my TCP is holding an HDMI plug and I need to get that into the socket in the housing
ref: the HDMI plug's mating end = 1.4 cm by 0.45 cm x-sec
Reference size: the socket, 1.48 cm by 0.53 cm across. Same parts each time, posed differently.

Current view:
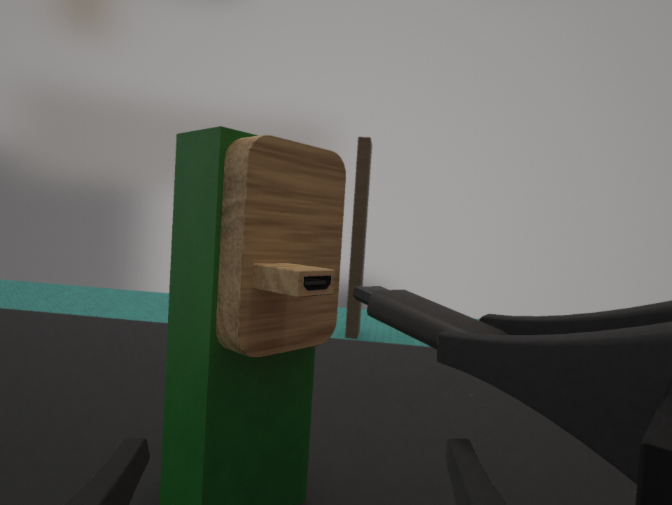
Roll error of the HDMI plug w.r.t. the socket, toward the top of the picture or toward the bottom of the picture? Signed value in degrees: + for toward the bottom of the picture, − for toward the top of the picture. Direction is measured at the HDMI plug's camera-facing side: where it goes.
-2

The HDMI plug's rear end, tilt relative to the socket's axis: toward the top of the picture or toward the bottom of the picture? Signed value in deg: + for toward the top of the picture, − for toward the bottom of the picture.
-12

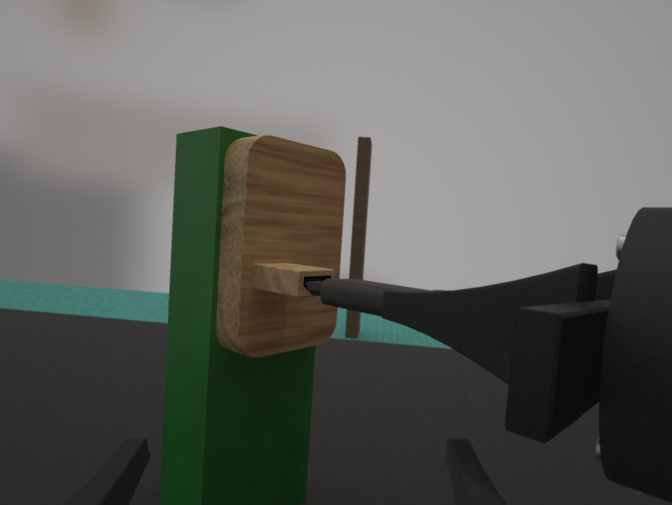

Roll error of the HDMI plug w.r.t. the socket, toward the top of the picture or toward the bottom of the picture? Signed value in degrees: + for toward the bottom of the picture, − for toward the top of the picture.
-3

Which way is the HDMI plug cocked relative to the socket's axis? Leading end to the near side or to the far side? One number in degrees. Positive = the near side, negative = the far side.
0

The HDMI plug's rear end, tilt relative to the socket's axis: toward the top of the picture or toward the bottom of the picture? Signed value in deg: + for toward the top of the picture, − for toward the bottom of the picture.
0

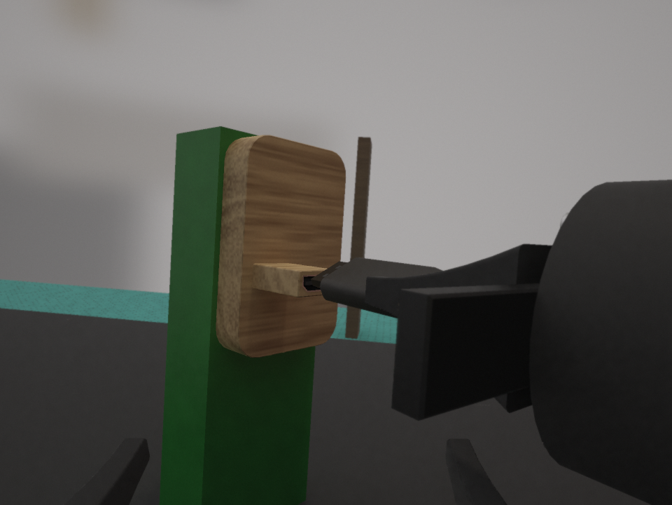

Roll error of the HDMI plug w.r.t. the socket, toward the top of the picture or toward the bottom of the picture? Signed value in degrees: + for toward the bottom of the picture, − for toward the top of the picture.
+27

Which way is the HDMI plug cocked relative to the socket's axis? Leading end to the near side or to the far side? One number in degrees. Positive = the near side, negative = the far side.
-10

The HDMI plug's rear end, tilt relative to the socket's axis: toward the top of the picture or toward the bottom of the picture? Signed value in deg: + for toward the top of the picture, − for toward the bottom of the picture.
-1

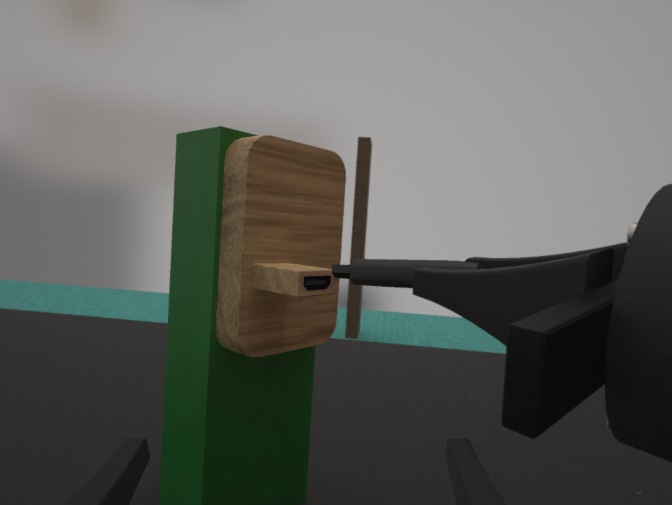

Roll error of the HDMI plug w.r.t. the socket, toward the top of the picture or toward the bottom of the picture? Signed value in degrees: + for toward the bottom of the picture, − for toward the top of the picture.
-6

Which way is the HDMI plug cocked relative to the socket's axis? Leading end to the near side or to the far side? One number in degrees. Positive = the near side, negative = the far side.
+9

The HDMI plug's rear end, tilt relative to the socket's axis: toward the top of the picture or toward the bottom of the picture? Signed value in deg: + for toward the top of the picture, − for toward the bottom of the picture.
+5

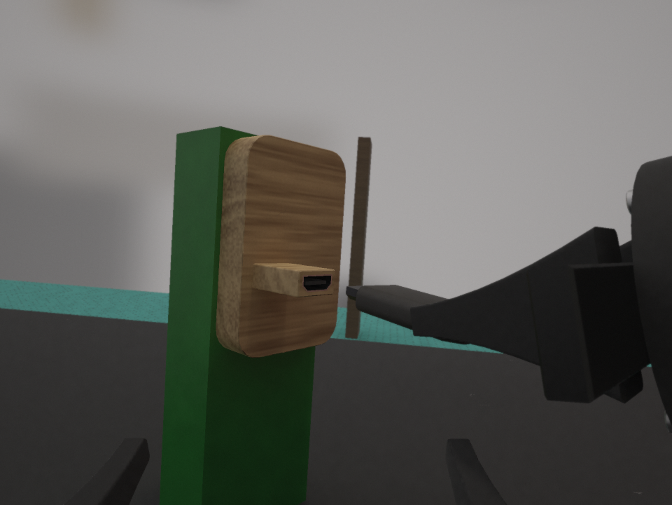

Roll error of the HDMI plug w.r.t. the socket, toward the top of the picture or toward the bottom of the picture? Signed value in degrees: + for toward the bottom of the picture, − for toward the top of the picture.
0

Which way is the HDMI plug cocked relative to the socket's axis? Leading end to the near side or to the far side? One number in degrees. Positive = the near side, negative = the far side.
-10

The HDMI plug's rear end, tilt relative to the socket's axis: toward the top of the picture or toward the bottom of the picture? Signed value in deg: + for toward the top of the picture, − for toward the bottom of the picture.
-5
